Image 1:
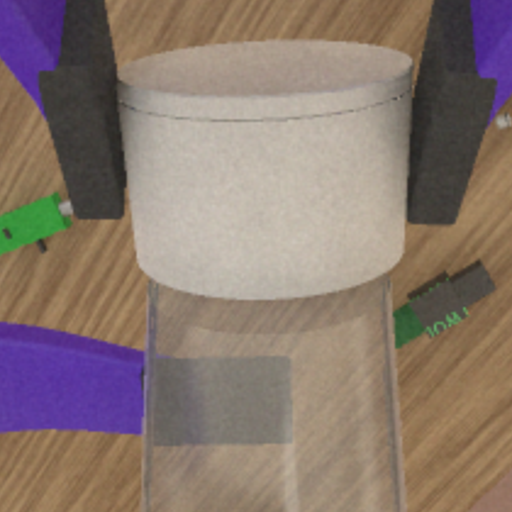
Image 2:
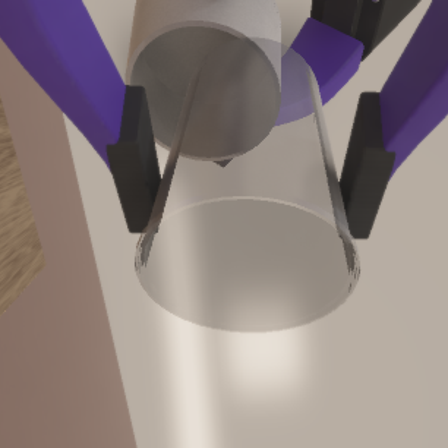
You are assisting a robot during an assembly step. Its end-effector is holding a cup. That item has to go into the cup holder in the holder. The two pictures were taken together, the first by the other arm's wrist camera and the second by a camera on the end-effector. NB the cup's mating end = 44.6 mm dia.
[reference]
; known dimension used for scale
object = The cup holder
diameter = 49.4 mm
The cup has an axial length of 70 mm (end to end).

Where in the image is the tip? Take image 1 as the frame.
[268, 282]
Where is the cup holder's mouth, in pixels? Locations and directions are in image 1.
[269, 247]
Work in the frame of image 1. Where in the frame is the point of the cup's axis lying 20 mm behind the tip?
[270, 379]
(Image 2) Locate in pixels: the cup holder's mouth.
[203, 100]
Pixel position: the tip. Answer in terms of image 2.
[253, 103]
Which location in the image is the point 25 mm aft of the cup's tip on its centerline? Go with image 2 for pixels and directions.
[251, 159]
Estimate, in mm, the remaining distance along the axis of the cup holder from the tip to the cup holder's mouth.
0.5 mm
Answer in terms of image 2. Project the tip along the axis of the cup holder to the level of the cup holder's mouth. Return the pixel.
[253, 102]
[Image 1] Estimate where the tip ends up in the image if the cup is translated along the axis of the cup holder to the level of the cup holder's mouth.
[268, 279]
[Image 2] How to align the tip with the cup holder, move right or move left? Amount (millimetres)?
17.0 mm left
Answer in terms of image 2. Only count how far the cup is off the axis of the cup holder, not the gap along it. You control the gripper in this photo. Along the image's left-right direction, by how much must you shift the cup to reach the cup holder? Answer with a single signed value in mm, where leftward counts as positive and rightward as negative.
+17.0 mm
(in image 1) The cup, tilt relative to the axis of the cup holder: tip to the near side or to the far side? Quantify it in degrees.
0°
